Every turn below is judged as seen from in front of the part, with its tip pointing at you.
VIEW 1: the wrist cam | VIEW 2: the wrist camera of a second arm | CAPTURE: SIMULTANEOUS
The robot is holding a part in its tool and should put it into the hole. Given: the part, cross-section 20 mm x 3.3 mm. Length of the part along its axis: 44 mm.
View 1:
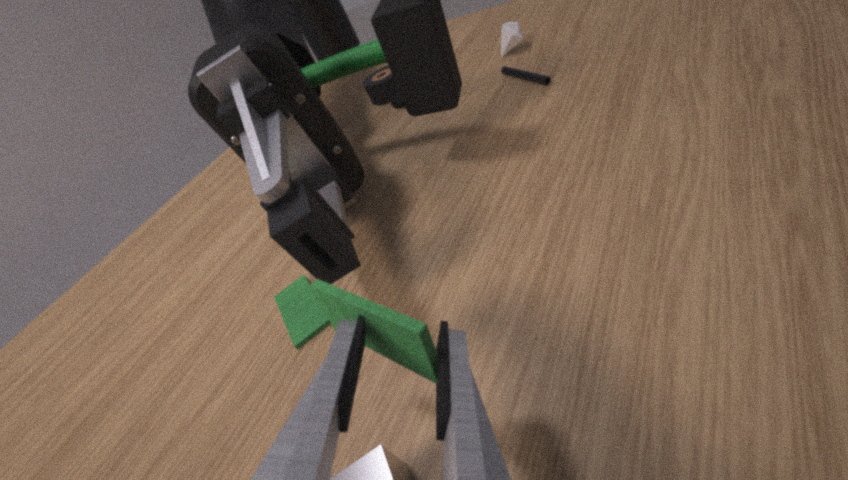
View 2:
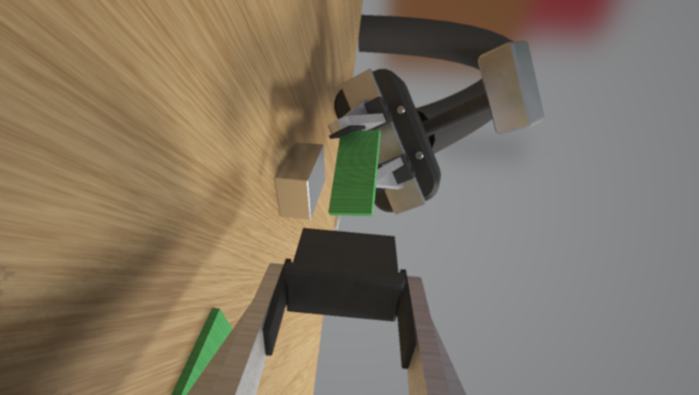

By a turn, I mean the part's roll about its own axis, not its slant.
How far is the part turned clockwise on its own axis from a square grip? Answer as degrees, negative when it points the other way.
32
